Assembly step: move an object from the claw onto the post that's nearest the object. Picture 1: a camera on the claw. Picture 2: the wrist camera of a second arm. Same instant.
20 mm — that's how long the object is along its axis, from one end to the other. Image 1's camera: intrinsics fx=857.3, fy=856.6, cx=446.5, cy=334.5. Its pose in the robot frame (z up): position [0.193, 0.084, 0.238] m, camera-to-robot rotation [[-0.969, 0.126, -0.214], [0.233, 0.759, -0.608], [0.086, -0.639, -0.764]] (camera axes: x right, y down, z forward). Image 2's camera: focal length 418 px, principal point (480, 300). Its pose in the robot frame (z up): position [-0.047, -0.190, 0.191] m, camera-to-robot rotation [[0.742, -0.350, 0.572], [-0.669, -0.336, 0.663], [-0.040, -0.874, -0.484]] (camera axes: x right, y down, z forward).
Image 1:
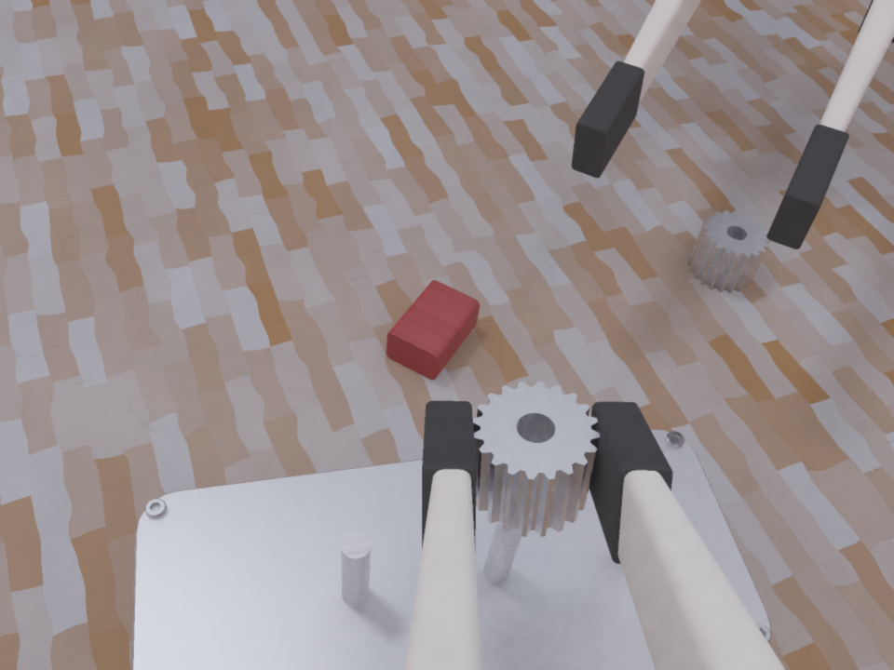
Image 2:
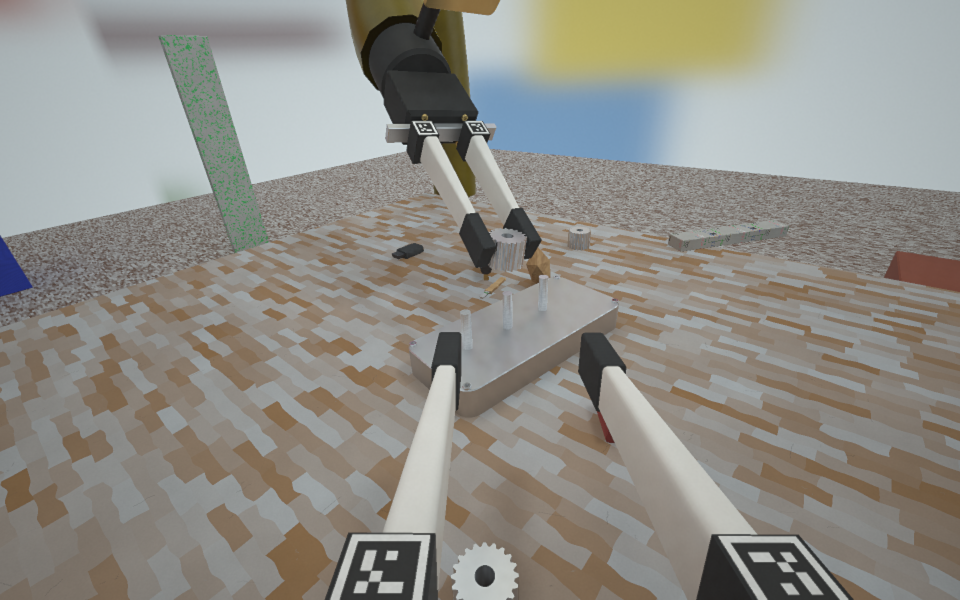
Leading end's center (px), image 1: (528, 486)
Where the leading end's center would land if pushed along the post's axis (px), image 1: (513, 533)
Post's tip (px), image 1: (511, 521)
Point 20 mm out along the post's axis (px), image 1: (524, 479)
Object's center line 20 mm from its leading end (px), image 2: (507, 236)
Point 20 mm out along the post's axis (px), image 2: (507, 267)
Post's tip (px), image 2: (507, 293)

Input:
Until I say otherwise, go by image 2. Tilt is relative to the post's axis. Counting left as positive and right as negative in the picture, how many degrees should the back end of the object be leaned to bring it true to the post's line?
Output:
7°

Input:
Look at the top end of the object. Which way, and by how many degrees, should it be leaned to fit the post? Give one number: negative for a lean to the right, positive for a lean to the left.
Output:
+7°
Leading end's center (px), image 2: (504, 263)
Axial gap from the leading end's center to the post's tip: 22.4 mm

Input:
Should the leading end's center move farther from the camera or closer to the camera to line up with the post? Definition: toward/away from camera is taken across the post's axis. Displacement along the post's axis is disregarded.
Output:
Closer

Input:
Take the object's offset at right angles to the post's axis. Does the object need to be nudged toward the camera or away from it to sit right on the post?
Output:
Toward it

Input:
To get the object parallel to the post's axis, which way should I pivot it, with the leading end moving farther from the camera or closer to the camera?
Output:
Closer

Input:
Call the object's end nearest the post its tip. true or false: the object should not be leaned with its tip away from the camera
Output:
true
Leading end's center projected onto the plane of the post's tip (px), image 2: (504, 291)

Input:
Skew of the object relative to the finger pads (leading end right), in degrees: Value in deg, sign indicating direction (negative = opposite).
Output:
0
